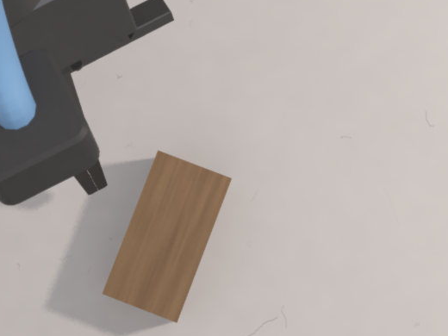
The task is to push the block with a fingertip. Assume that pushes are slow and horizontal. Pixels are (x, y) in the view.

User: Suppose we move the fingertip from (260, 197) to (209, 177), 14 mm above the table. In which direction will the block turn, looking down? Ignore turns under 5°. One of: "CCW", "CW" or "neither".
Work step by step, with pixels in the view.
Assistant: In the view, it goes mostly left.
The center of mass is at (167, 237).
The push's line passes above the center of mass.
Pushing left, above the center of mass, turns it counterclockwise.
Answer: CCW
